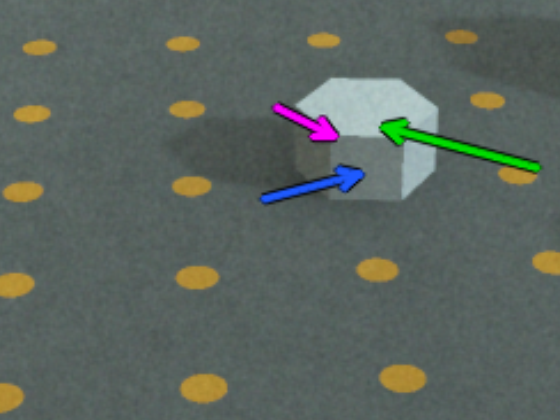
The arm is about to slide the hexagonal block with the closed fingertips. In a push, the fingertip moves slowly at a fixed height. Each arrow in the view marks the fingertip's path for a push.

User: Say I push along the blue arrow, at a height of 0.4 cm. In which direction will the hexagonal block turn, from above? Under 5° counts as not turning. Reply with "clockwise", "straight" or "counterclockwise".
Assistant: counterclockwise
